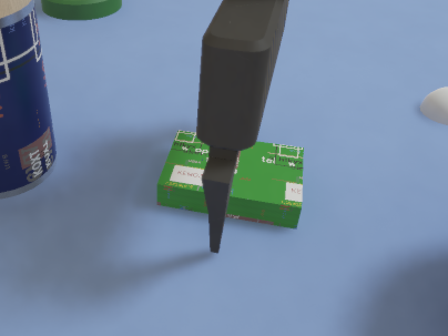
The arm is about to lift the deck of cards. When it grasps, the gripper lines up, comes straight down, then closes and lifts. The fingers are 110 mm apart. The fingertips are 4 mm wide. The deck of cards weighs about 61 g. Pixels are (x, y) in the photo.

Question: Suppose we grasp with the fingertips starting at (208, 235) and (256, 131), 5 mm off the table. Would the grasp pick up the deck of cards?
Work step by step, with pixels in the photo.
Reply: Way in: clear.
The fingers overlap it by 12 mm from their tips.
Width at the pads: 58 mm
Once gripped, the pads press on it about 10° from head-on.
Weight: about 61 g
Center of mass: (232, 175), 2 mm horizontally from the middle of where it's gripped
The pads can hold that.
Answer: Yes.
